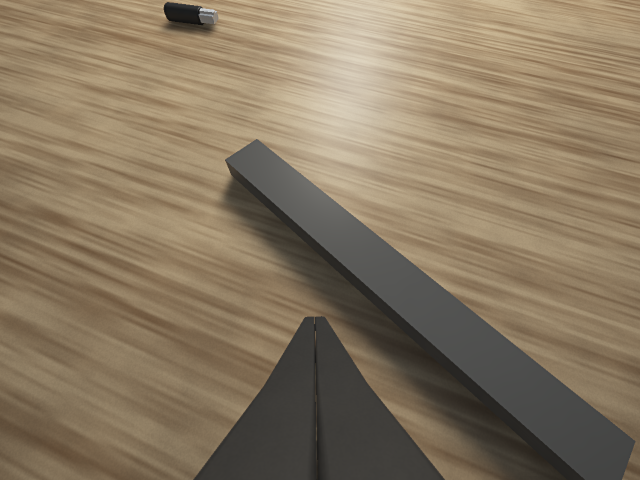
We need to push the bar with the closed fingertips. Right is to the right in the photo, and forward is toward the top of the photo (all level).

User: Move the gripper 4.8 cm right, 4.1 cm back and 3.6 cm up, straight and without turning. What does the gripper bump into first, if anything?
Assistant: Nothing

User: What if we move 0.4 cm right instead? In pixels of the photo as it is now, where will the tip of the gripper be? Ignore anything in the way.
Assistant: [321, 319]
